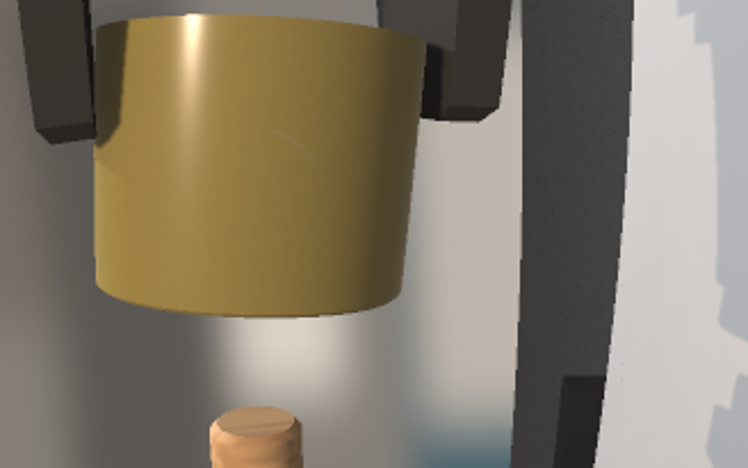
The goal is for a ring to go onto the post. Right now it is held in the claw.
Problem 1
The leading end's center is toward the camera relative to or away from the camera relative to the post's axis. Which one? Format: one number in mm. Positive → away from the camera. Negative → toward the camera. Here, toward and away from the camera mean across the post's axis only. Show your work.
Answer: Leading end at x=248, y=278, post at x=255, y=420
Gap along the axis ≈ 11.8 mm
Pushed straight on, it lands at x=253, y=403
Its miss has a component of 17.7 px away from the camera
Scale that way ≈ 4.34 px/mm
Offset = 17.7 / 4.34 = 4.1 mm
=> +4.1
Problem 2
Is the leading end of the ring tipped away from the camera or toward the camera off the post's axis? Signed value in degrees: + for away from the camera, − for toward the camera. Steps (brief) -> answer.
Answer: If it were straight, the ring would be seen about 76° from end-on
It's seen about 77° from end-on
Its tail end leans 77 - 76 = 1° away from the camera, so its leading end points toward the camera
=> -1
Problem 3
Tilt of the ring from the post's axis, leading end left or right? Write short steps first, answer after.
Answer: Leading end at x=248, y=278
20 mm back along its center line: x=260, y=48
If it were straight, that would be at x=241, y=48
The difference has a component of 18.7 px right
At about 12.67 px/mm, that's 18.7 / 12.67 = 1.5 mm
Its tail end leans asin(1.5 / 20) = 4° that way, so its leading end points left
=> left
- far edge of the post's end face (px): x=254, y=406
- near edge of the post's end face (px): x=256, y=436
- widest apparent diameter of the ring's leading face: 303 px
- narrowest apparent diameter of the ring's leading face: 68 px
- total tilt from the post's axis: 4°
